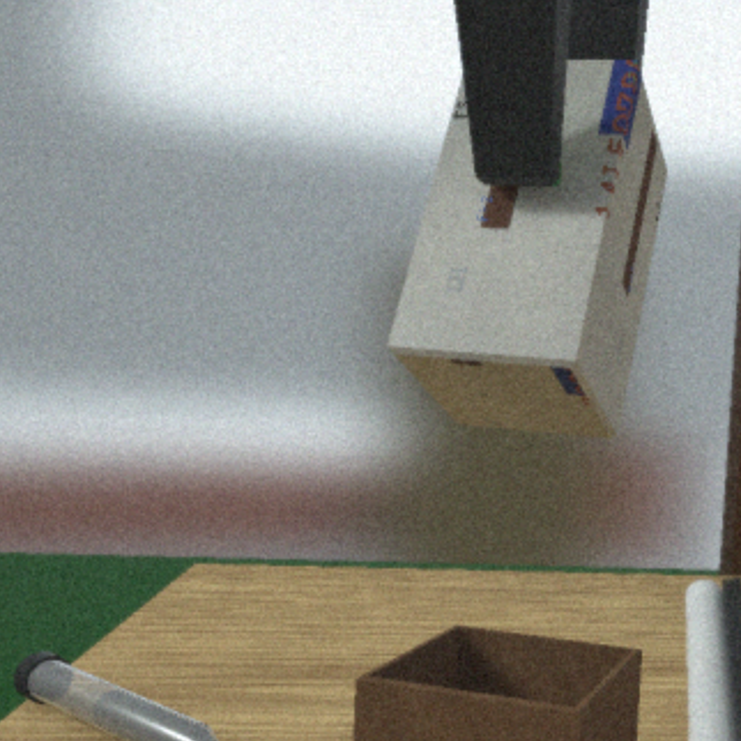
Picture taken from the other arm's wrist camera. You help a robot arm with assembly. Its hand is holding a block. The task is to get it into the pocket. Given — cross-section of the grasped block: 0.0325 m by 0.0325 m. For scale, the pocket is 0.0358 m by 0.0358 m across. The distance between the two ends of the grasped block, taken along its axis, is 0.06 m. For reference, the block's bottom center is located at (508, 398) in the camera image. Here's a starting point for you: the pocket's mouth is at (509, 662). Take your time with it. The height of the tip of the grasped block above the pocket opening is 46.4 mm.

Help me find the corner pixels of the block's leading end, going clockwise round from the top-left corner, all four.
(393, 354), (570, 367), (611, 438), (457, 424)
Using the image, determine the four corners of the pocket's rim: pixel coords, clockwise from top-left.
(367, 676), (458, 626), (633, 649), (574, 707)
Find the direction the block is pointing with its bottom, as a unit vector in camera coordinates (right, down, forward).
[-0.17, 0.93, -0.32]
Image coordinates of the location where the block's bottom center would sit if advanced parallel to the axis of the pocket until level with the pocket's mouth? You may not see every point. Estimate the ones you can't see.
(495, 659)
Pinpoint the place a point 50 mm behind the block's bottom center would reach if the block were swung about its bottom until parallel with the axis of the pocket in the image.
(522, 106)
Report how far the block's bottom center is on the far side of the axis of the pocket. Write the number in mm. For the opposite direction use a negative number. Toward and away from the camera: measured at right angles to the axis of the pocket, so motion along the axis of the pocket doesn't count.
1
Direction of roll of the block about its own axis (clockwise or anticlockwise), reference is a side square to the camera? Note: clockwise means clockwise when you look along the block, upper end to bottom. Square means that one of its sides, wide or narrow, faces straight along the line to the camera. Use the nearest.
Clockwise
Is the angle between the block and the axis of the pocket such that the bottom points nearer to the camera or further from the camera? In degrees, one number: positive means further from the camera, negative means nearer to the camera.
-23
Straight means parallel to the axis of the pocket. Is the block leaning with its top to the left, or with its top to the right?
Top to the right
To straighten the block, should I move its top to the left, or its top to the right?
Top to the left
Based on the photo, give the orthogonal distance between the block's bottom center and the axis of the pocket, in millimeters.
3 mm
